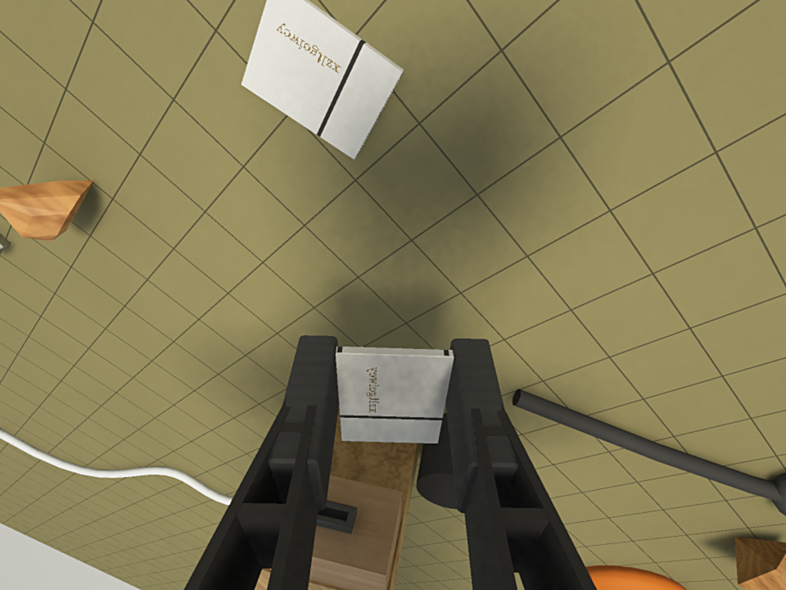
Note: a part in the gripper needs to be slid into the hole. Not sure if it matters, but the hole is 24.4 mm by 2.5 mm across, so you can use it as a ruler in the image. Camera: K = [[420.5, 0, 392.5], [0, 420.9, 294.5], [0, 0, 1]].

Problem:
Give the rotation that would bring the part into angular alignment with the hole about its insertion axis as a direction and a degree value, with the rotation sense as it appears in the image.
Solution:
clockwise 12 deg
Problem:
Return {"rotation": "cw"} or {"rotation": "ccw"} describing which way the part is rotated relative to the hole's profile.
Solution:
{"rotation": "ccw"}
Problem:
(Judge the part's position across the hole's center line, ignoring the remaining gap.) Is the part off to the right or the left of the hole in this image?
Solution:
The right
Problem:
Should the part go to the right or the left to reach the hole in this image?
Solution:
The left
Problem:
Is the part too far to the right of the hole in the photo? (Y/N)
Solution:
Y
